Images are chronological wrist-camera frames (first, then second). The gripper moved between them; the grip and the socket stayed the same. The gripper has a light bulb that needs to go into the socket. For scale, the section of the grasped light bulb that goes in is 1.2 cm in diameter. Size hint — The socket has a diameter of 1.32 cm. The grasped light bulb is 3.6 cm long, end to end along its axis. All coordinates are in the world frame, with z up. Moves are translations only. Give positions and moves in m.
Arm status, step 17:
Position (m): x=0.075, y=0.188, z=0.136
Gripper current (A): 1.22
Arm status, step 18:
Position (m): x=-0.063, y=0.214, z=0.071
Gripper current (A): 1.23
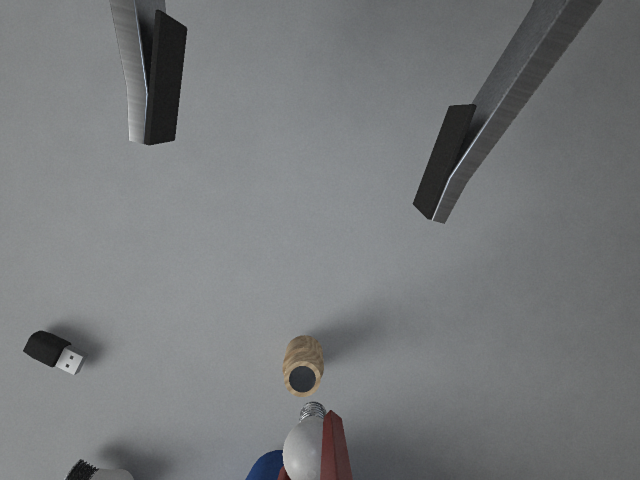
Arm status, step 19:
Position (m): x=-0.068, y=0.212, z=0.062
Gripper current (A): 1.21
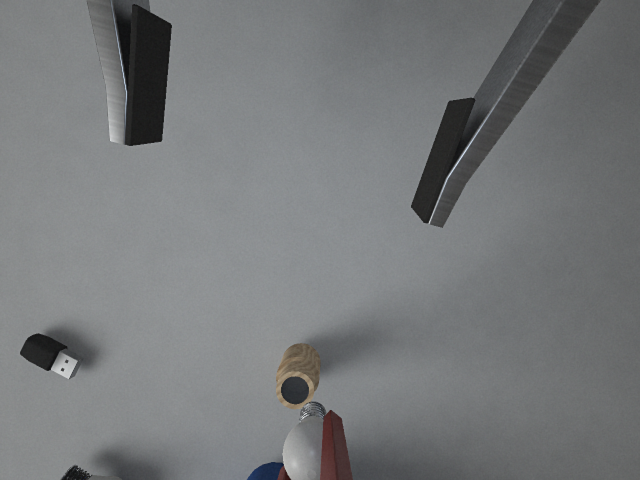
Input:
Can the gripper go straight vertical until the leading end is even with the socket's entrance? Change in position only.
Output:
x=0.000, y=0.000, z=-0.008
